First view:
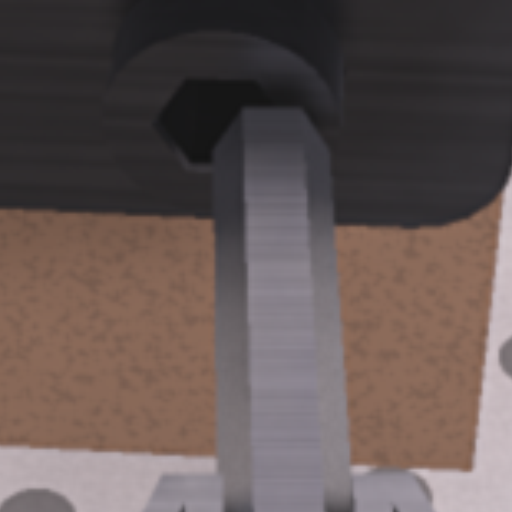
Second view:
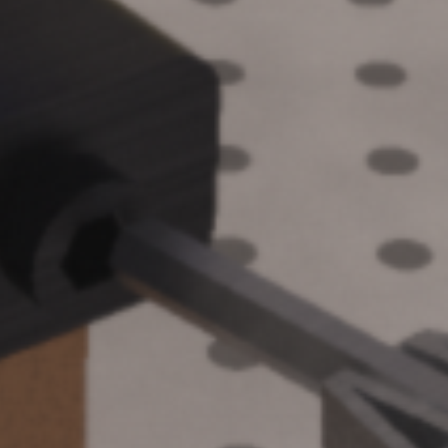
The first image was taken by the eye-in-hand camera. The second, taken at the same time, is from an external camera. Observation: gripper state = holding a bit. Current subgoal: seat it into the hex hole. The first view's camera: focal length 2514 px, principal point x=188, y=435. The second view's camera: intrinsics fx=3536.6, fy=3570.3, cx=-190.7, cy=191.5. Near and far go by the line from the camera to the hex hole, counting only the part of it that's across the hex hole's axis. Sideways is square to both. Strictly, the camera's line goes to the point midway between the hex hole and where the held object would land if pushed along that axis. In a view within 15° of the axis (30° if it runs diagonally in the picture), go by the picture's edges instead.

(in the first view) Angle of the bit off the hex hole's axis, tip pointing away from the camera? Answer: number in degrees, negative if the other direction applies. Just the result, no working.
5

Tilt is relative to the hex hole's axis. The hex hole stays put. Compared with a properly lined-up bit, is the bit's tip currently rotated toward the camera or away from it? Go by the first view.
The tip is rotated 5° away from the camera.

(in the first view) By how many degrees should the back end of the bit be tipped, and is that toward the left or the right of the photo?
4°, toward the left.

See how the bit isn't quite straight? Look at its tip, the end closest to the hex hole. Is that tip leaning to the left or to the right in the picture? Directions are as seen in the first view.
Left

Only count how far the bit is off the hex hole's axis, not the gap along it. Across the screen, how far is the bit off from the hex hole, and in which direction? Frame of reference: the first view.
3.6 mm to the right

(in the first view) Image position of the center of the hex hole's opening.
x=221, y=126

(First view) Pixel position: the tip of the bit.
x=270, y=146

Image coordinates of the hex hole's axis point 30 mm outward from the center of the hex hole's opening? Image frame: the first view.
x=187, y=438

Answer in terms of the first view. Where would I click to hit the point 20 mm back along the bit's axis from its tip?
x=278, y=331

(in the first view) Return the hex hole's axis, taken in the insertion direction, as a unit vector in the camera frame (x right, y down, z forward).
[0.08, -0.73, 0.68]

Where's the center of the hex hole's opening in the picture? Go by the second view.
x=96, y=251

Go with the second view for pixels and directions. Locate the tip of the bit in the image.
x=133, y=249

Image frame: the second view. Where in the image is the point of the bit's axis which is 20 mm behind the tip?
x=260, y=319

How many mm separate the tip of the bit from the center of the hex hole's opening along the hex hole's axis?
1.8 mm

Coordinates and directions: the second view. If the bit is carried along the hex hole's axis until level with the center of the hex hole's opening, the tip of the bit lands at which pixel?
x=123, y=241

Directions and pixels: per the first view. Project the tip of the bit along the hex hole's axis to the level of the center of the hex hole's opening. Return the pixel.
x=272, y=129

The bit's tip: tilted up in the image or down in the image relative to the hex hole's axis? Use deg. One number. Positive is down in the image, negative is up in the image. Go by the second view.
6

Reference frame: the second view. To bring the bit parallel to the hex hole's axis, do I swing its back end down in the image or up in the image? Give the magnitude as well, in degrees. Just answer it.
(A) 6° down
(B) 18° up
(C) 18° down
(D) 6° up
A
